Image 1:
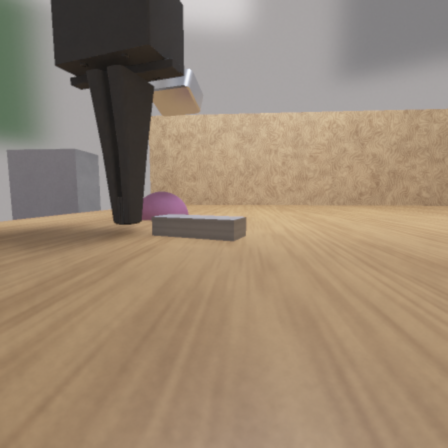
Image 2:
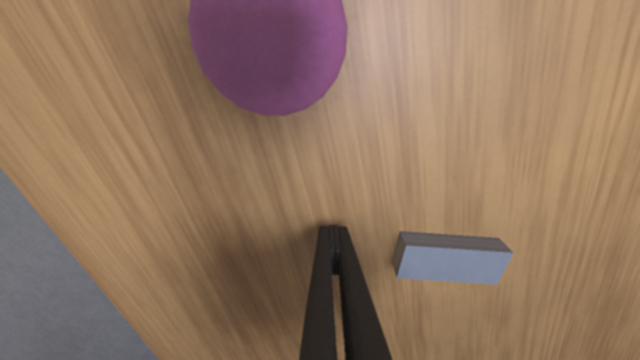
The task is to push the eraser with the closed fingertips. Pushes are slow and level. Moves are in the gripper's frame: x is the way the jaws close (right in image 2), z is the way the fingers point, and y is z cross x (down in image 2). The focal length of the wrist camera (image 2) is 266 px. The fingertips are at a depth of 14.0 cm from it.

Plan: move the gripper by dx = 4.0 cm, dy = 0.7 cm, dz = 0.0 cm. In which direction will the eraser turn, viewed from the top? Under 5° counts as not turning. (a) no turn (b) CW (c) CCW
a

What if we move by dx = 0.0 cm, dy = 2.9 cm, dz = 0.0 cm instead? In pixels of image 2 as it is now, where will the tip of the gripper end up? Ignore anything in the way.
(329, 276)

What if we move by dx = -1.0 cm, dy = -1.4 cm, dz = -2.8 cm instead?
(313, 251)
